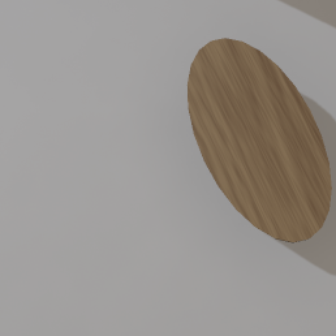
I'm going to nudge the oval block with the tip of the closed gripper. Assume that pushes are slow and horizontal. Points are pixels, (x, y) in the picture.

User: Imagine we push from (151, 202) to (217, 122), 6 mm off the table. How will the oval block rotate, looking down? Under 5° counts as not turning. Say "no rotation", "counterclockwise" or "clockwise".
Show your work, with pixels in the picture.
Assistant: In the picture, it goes mostly up.
The center of mass is at (259, 142).
The push's line passes left of the center of mass.
Pushing up, left of the center of mass, turns it clockwise.
Answer: clockwise
